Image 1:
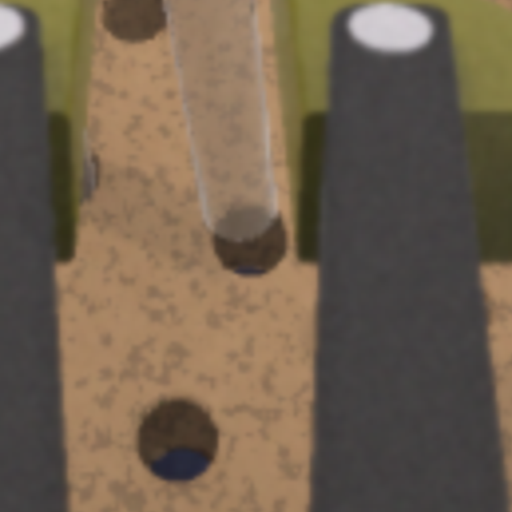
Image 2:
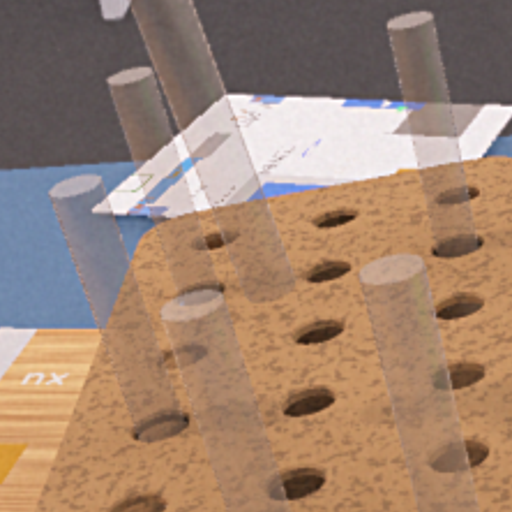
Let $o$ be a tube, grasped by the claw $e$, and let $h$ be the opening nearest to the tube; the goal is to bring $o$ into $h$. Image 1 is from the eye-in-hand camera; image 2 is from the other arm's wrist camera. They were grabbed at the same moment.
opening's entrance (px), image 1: [250, 237]
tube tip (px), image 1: [239, 210]
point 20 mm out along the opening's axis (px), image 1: [251, 172]
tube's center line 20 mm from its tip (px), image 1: [227, 121]
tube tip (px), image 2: [272, 292]
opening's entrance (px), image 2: [307, 400]
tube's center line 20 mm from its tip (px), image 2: [229, 181]
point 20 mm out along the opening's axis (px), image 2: [279, 301]
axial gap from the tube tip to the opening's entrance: 25 mm
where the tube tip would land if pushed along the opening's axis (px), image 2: [309, 419]
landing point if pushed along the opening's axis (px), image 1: [238, 289]
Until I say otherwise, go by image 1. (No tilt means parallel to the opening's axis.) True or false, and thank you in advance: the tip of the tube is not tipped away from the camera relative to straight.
True
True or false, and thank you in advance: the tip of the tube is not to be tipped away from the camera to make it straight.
False
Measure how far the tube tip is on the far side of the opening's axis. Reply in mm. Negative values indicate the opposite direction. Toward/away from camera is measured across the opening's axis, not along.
-7
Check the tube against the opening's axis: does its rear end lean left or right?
left
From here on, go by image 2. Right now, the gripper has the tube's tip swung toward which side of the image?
Right
